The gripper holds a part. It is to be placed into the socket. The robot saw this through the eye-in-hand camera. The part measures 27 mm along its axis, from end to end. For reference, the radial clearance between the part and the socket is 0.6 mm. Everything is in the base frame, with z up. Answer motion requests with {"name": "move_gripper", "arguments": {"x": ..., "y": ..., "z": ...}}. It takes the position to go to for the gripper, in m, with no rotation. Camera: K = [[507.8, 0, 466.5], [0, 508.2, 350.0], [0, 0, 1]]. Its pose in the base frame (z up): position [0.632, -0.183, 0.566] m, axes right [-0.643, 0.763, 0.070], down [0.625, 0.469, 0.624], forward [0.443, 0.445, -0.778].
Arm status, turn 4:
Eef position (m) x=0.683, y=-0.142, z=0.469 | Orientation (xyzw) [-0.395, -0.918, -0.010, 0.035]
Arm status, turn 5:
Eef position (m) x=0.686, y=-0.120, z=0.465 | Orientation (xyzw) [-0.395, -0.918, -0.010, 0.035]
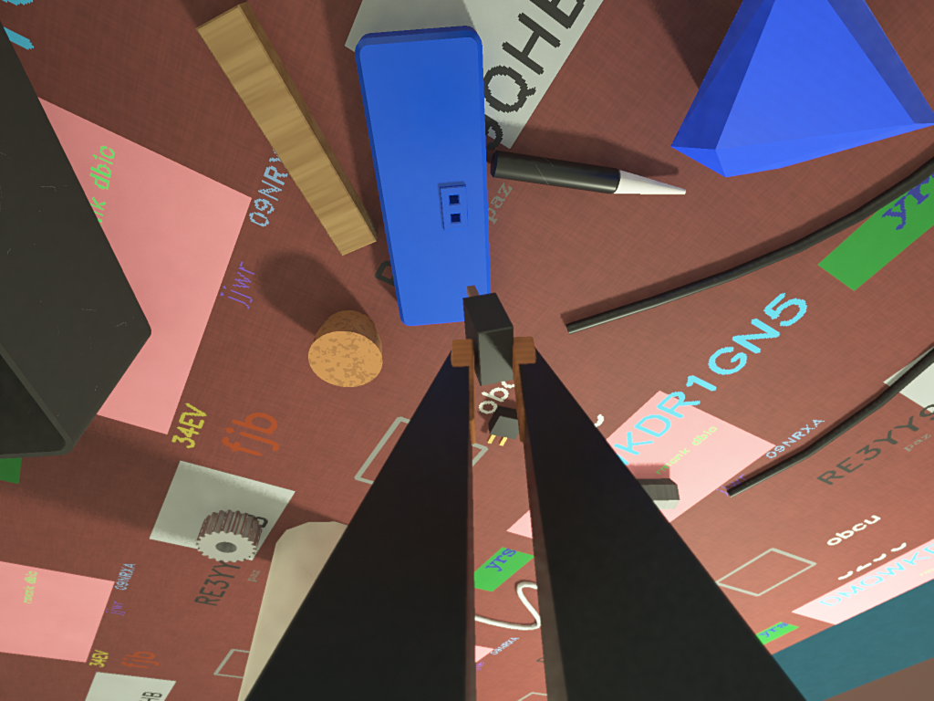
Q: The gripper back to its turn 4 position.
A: {"name": "move_gripper", "arguments": {"x": 0.683, "y": -0.142, "z": 0.469}}
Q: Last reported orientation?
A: [-0.395, -0.918, -0.010, 0.035]
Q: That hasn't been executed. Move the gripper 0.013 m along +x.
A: {"name": "move_gripper", "arguments": {"x": 0.699, "y": -0.120, "z": 0.465}}
